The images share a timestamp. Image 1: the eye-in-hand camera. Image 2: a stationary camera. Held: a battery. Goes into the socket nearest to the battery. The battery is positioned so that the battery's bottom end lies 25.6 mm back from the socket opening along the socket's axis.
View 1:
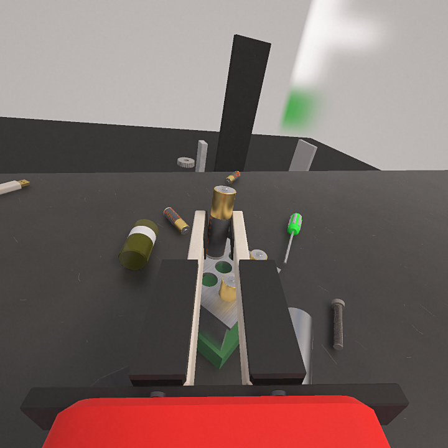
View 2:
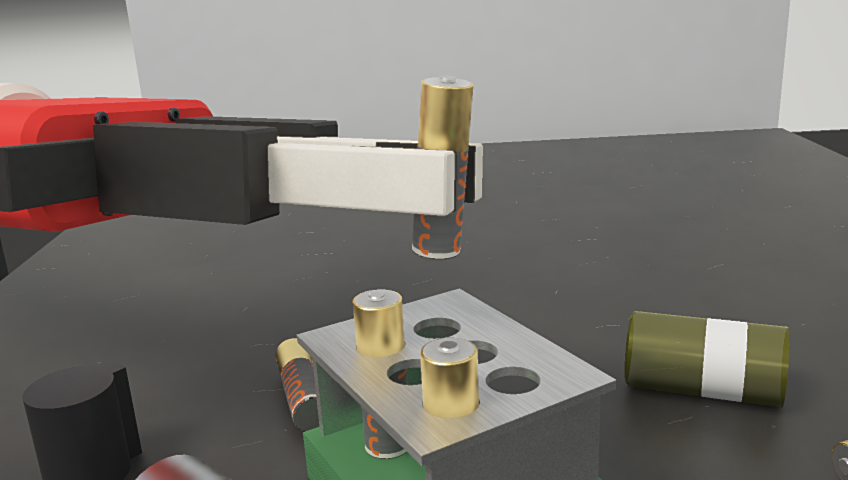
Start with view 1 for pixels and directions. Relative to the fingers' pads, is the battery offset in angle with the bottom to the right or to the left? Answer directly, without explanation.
Left
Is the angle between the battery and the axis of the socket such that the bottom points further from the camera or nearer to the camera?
Nearer
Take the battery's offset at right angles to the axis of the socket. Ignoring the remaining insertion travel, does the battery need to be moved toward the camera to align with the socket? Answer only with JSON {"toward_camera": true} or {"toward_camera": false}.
{"toward_camera": true}
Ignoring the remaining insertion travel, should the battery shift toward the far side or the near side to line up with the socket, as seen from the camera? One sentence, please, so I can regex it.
It should shift toward the near side.
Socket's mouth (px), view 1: (208, 279)
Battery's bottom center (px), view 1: (214, 253)
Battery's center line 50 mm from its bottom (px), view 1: (225, 189)
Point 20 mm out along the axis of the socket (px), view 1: (212, 260)
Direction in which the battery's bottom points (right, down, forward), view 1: [-0.16, 0.88, 0.44]
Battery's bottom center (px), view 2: (435, 250)
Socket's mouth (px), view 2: (437, 327)
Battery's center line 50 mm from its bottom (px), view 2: (447, 81)
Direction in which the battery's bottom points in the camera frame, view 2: [-0.06, 0.93, 0.37]
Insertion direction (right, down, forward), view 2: [0.05, 0.94, 0.33]
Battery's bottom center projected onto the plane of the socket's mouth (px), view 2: (439, 329)
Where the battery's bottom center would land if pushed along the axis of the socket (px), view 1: (209, 278)
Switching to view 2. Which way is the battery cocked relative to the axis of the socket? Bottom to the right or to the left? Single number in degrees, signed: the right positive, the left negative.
-6
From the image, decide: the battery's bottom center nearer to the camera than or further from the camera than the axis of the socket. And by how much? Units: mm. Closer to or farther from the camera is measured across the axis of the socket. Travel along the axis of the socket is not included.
Nearer, 1.0 mm
